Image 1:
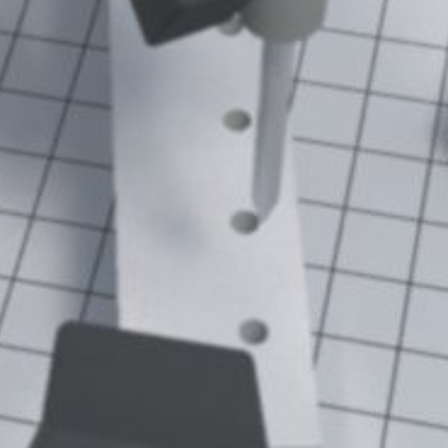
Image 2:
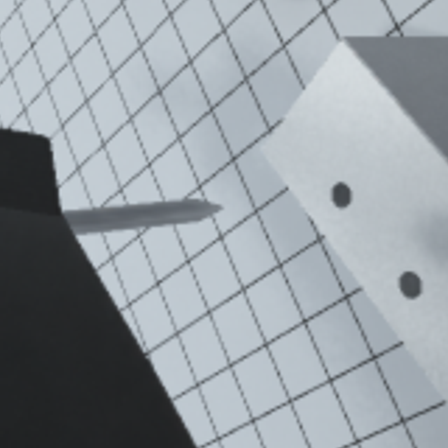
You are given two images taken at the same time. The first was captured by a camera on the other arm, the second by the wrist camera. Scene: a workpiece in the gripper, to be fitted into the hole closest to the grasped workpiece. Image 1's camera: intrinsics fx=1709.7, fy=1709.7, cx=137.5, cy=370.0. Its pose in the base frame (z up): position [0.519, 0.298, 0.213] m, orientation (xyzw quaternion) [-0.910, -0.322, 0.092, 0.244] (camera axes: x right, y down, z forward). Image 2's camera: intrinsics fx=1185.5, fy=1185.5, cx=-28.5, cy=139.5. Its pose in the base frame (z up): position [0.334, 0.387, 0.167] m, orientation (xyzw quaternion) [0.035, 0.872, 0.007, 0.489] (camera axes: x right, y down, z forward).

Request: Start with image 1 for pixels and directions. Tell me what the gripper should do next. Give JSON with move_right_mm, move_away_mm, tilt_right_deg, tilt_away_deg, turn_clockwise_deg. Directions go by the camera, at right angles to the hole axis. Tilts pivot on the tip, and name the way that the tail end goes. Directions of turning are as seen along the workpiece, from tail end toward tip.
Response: {"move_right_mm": 0.1, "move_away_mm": -0.1, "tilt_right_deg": 0, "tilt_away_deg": 0, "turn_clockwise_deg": 0}
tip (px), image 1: (262,221)
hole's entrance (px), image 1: (253,331)
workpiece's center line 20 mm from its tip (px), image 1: (272,111)
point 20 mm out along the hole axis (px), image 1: (261,242)
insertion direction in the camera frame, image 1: [0.01, 0.50, 0.86]
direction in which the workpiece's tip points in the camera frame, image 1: [0.01, 0.50, 0.86]
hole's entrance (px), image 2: (341,195)
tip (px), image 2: (222,207)
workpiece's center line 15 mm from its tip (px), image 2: (138,216)
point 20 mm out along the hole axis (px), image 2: (243,205)
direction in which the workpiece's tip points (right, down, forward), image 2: [0.85, -0.05, 0.52]
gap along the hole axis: 24.2 mm
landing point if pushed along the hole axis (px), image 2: (342,195)
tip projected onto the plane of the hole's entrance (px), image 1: (253,331)
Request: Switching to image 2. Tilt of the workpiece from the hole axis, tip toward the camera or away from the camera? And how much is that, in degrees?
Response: 0°
